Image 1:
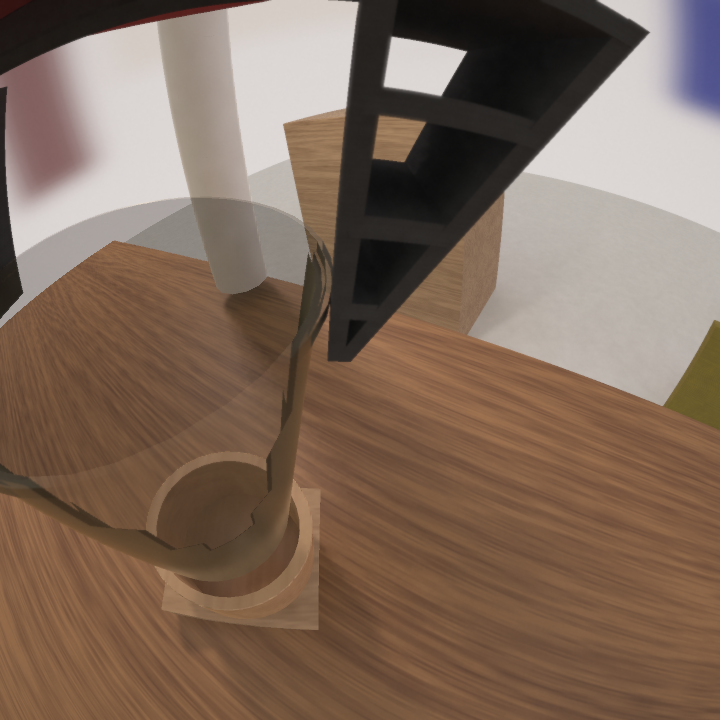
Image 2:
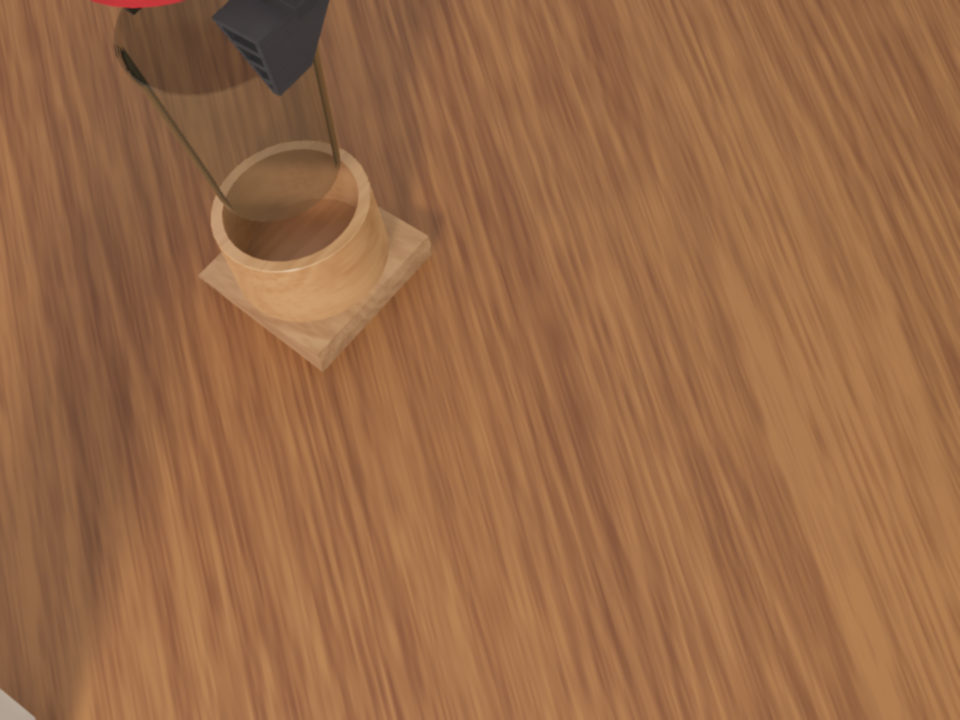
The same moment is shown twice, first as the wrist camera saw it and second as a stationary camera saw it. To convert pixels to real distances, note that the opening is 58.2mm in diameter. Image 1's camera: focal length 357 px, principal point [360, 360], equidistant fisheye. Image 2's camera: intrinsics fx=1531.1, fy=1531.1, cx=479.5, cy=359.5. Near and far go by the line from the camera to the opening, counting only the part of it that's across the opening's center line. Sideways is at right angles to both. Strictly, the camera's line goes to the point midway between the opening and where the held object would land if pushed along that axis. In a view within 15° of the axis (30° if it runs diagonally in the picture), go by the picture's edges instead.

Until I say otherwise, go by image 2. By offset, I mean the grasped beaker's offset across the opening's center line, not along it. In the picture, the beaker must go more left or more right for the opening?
More left
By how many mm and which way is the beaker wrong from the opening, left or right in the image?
1 mm right
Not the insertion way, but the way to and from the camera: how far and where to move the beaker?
1 mm closer to the camera
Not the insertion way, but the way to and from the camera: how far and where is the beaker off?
1 mm too far from the camera
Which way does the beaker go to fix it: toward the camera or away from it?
Toward the camera, 1 mm.
